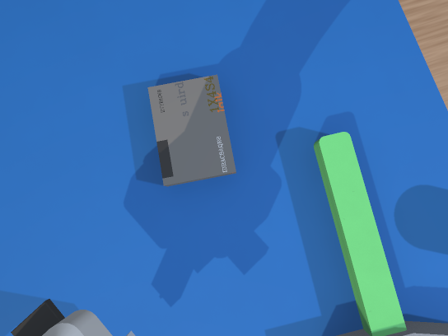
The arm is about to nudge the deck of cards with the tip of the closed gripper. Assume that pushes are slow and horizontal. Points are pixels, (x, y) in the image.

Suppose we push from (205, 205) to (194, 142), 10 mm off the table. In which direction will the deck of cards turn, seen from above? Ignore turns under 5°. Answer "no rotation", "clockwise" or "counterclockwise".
no rotation

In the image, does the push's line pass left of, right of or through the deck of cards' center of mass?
Through it

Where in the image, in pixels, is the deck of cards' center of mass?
(192, 130)

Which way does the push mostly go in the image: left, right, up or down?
up
